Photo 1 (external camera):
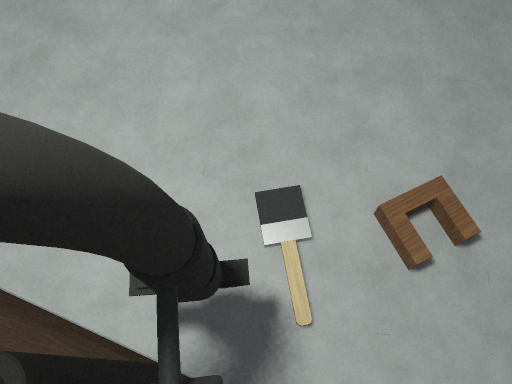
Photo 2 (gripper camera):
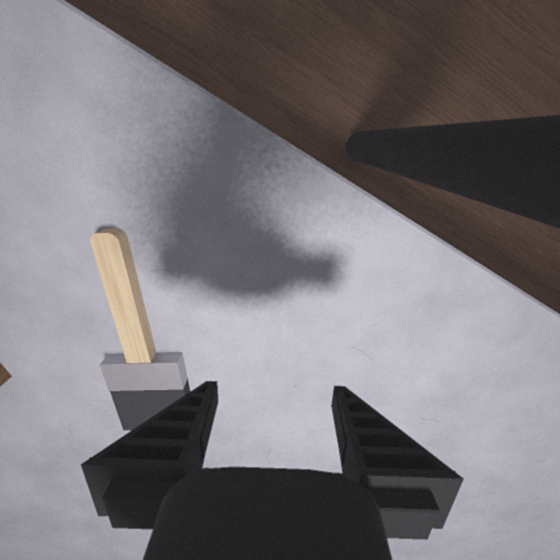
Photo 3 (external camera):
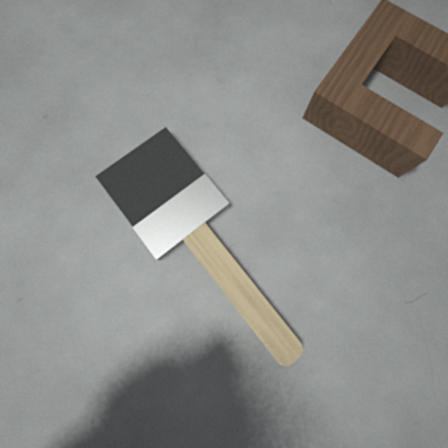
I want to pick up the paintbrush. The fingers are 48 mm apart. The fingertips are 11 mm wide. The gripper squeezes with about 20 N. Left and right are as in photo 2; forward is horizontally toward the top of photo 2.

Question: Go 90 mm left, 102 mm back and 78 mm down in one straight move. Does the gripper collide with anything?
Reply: No.
